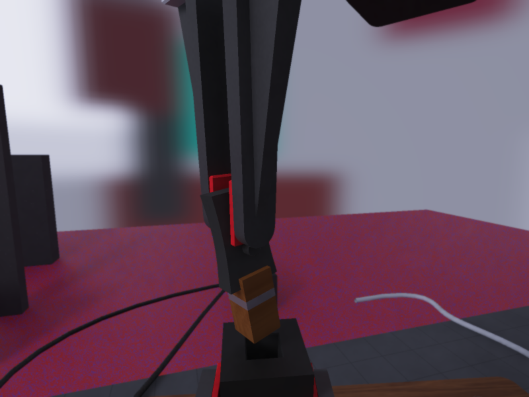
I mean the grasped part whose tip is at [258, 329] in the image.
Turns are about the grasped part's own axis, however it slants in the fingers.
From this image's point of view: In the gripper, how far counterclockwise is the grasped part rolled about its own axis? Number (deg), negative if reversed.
-2.4
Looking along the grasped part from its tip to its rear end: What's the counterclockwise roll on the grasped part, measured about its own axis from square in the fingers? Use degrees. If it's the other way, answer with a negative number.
2.4
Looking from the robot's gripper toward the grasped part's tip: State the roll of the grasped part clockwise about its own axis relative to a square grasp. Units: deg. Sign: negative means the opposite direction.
2.4
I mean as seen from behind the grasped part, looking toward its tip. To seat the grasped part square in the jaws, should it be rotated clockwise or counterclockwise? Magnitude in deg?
2.4 degrees counterclockwise
